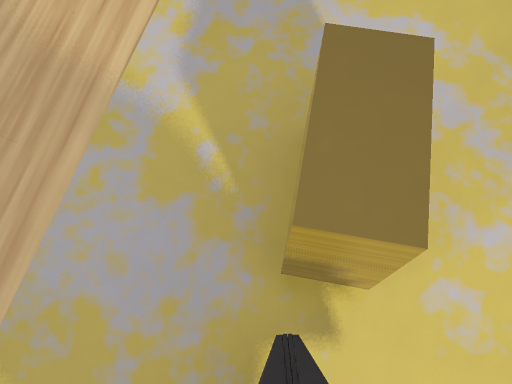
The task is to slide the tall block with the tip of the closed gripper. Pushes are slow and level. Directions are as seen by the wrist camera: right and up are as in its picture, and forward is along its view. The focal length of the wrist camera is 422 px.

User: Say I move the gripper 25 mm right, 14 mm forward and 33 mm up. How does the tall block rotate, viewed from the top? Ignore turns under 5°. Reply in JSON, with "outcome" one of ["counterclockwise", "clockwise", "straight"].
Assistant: {"outcome": "counterclockwise"}

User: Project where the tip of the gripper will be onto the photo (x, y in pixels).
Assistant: [350, 239]

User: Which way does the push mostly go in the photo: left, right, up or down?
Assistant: up
